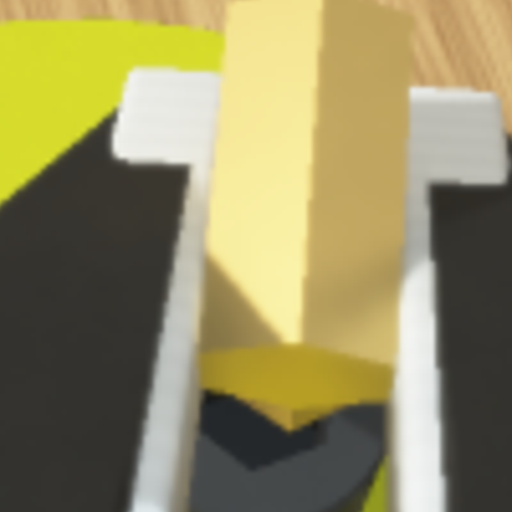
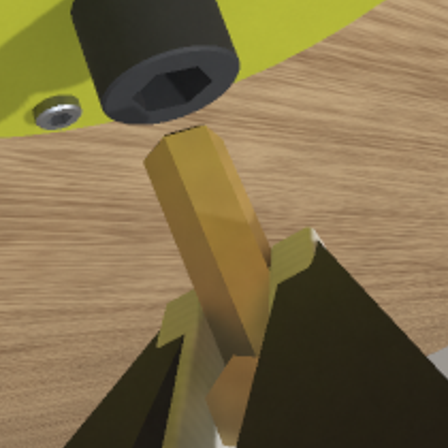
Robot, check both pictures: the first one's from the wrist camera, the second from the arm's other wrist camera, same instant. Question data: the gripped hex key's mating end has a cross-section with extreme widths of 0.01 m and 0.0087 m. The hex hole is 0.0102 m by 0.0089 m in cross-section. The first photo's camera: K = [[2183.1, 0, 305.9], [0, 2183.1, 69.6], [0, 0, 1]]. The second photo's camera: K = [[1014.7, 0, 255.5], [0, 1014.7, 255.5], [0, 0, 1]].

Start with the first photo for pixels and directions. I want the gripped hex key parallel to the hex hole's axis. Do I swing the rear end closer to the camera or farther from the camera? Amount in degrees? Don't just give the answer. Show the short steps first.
If it were straight, the gripped hex key would be seen about 22° from end-on
It's seen about 18° from end-on
Its rear end leans 22 - 18 = 4° closer to the camera, so its tip points farther from the camera
=> 4° farther
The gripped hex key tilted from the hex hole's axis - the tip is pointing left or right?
right
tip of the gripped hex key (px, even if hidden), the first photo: (295, 354)
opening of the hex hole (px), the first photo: (262, 394)
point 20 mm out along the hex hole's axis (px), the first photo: (294, 268)
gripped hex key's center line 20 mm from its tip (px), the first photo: (304, 237)
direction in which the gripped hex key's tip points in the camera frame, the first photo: [-0.03, 0.42, 0.91]
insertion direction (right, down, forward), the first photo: [-0.11, 0.48, 0.87]
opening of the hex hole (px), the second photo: (172, 89)
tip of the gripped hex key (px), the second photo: (181, 146)
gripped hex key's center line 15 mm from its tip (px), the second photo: (227, 255)
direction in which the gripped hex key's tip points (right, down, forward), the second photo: [-0.37, -0.86, 0.35]
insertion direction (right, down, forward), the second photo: [-0.33, -0.90, 0.27]
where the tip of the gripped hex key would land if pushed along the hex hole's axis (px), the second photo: (163, 95)
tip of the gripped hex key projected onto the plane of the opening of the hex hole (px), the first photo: (284, 394)
